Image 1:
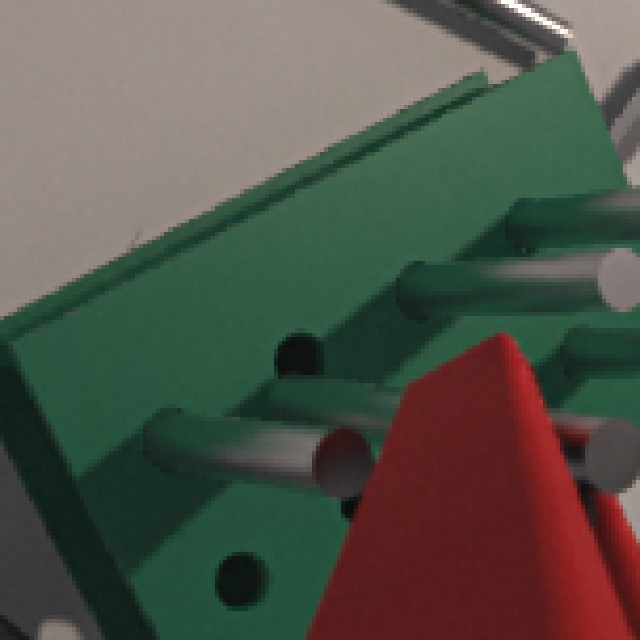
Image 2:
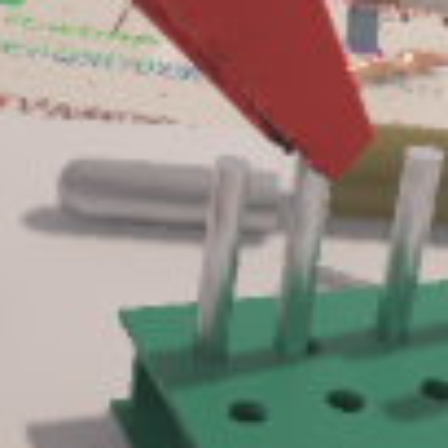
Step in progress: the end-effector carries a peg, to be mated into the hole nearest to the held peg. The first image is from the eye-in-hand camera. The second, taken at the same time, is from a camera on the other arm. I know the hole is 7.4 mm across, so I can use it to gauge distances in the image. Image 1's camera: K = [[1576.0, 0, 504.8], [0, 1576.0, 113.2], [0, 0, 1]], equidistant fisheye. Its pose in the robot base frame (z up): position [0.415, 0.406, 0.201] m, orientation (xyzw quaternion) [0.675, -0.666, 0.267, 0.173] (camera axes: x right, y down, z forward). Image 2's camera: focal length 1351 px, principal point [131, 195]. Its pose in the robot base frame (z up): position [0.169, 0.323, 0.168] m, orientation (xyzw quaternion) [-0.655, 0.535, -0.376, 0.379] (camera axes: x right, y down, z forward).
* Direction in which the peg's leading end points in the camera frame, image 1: [-0.57, 0.07, 0.82]
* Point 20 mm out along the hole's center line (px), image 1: [384, 364]
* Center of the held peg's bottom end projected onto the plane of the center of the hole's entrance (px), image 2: [288, 353]
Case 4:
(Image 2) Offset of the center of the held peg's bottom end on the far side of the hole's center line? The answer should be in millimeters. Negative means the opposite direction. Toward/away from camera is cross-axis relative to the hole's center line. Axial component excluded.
-4.8
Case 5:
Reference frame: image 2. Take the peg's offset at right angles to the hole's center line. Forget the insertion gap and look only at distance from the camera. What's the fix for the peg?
Move it away from the camera.
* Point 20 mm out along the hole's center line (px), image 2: [315, 256]
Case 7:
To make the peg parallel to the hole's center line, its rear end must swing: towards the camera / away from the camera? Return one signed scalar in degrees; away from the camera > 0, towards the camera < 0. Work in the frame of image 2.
3
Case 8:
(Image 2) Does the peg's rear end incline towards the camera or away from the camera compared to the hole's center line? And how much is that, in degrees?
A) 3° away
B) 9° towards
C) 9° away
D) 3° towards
D
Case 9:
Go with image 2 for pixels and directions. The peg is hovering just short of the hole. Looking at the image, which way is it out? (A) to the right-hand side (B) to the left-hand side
B
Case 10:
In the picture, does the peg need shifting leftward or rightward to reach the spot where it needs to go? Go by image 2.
It needs shifting rightward.
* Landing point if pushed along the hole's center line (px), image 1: [285, 400]
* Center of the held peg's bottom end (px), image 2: [290, 345]
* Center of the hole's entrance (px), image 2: [301, 343]
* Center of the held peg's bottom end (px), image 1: [293, 400]
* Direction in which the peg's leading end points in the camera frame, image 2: [-0.05, 0.88, 0.47]
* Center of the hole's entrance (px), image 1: [301, 362]
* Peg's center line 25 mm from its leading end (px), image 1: [395, 419]
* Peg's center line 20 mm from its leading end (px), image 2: [301, 259]
